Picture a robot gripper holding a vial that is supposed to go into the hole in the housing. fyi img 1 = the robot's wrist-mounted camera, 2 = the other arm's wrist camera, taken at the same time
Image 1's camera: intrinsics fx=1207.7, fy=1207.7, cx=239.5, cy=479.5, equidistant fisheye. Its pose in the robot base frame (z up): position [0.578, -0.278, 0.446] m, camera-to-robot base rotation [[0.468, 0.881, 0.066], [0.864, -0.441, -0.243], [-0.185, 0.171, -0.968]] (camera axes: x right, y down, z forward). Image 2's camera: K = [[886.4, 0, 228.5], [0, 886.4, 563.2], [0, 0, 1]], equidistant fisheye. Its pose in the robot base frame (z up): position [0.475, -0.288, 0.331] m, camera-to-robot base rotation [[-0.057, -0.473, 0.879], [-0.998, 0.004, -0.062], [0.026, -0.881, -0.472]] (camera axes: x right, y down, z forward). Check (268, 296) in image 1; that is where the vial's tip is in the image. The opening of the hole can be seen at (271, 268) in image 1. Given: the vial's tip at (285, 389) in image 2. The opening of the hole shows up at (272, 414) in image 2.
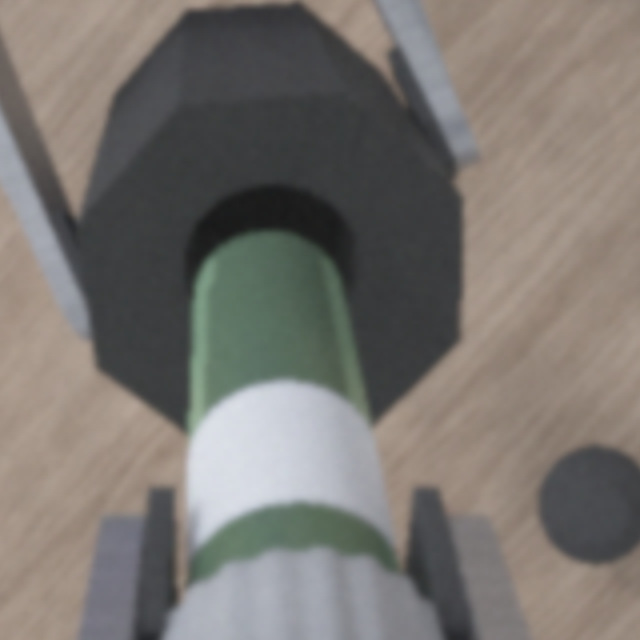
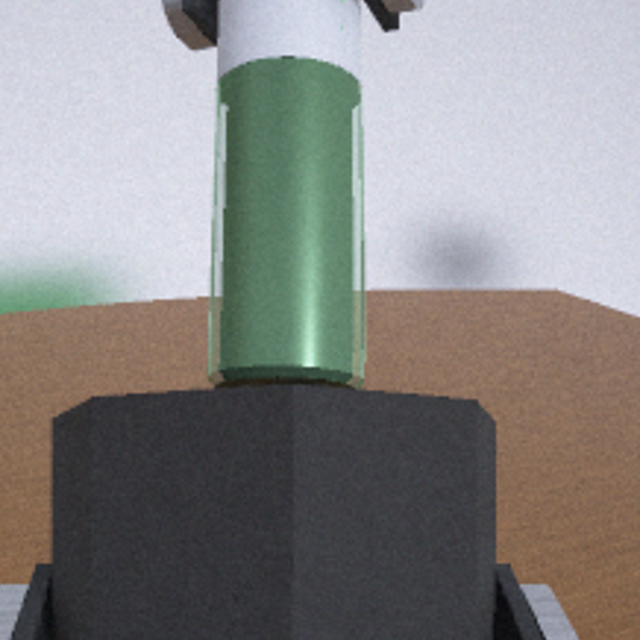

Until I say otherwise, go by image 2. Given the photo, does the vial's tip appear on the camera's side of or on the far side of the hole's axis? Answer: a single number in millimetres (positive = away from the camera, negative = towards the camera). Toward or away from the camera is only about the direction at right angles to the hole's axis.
2.0
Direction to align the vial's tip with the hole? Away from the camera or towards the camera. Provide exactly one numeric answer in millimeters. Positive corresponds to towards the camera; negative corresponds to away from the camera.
2.0
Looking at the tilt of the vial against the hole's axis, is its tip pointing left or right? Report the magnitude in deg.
1.4° left
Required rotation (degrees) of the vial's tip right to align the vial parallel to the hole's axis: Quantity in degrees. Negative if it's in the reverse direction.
1.4
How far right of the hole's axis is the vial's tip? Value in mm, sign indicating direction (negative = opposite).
1.5
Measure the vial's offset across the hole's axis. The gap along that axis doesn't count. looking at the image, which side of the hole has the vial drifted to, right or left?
right
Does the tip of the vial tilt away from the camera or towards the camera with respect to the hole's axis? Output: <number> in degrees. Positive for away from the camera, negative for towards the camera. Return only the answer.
-1.4
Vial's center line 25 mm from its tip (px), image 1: (277, 399)
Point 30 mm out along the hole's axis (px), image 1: (287, 379)
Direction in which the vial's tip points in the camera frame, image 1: [-0.02, -0.55, 0.83]
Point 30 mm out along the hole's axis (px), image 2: (270, 159)
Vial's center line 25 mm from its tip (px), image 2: (288, 182)
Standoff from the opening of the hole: 3.1 mm
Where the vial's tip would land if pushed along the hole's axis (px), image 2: (285, 416)
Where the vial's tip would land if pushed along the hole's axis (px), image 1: (267, 286)
